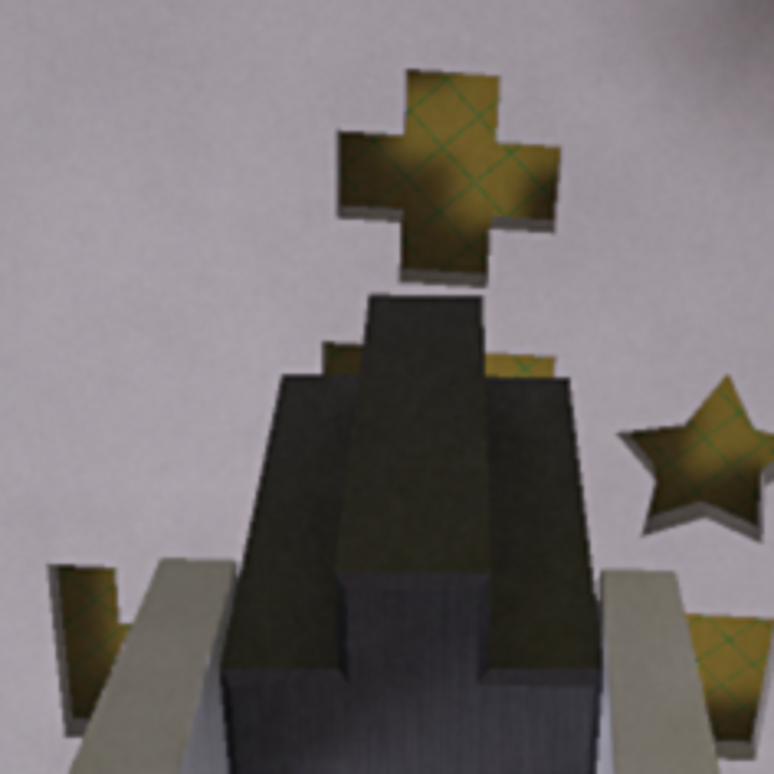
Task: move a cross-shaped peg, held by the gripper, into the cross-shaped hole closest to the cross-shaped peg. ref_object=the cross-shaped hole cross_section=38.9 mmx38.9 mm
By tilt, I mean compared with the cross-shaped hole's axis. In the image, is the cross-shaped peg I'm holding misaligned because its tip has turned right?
No
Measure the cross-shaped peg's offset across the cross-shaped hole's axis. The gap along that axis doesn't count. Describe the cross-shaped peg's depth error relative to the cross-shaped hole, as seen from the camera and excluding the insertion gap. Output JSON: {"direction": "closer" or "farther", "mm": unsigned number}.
{"direction": "farther", "mm": 4.4}
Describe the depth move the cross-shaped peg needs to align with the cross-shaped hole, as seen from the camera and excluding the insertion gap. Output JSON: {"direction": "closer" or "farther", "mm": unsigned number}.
{"direction": "closer", "mm": 4.4}
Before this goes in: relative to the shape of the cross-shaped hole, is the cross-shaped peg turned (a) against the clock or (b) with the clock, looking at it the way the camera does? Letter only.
a
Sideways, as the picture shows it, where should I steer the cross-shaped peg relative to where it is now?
Further left
